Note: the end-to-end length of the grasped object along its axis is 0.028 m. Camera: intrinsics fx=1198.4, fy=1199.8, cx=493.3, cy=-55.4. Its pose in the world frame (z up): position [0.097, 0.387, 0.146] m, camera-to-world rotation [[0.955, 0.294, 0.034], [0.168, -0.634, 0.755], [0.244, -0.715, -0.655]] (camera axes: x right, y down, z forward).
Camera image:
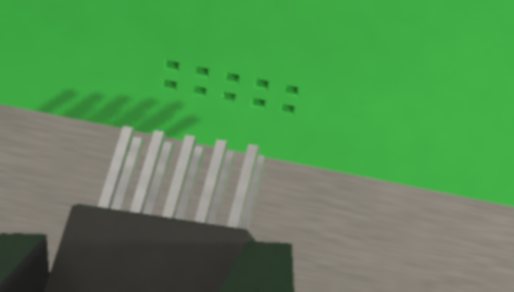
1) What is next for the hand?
Swing the grasped object's rear end 21° towards the camera, pivoting on its tip. Twist it 14° clockwise, as seen from its rear end. Move the grasped object 1.4 mm right and 1.8 mm away from the camera. Then slide it straight in.

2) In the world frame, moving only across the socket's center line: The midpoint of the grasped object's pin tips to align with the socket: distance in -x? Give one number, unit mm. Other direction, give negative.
-1.2

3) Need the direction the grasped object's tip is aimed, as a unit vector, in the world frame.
[-0.09, 0.93, 0.36]

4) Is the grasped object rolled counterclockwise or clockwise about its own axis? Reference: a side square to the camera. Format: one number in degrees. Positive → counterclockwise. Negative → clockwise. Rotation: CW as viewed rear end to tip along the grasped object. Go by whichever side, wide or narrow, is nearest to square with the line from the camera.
19
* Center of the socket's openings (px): (230, 88)
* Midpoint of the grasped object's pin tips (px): (195, 142)
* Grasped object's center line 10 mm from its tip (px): (159, 269)
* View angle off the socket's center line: 51°
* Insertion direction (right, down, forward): [0.06, -0.66, 0.75]
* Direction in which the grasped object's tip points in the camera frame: [0.16, -0.87, 0.46]
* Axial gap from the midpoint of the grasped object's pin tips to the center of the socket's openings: 7.7 mm
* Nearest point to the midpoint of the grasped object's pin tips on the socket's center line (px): (209, 160)
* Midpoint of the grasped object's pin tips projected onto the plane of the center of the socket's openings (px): (217, 70)
